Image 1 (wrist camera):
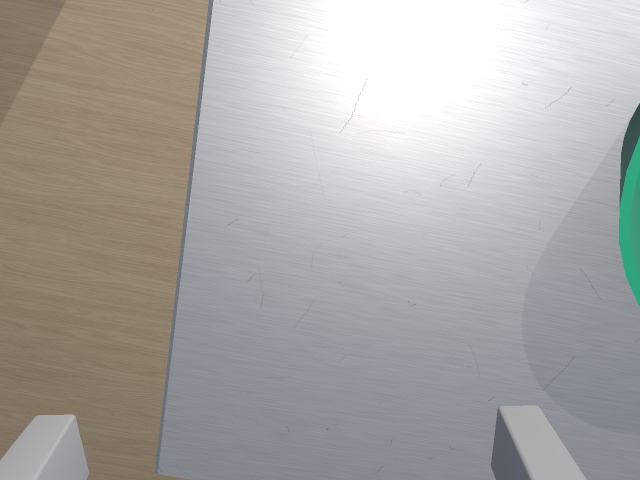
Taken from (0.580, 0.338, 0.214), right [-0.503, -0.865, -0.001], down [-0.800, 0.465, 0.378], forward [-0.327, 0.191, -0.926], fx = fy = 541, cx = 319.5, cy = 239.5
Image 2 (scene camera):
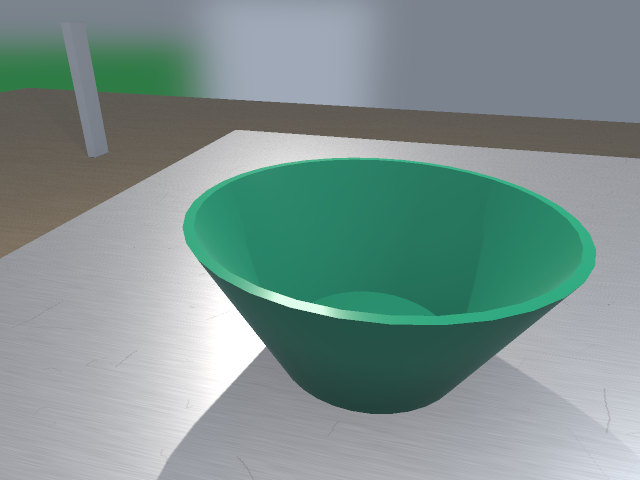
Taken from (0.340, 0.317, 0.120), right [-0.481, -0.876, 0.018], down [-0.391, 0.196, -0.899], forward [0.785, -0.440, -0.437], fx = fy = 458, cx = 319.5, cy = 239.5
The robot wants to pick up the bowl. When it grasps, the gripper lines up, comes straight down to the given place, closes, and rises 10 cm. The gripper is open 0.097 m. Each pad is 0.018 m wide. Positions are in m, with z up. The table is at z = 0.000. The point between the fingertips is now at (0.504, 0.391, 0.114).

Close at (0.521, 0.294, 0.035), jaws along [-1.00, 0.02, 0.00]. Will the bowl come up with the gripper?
No
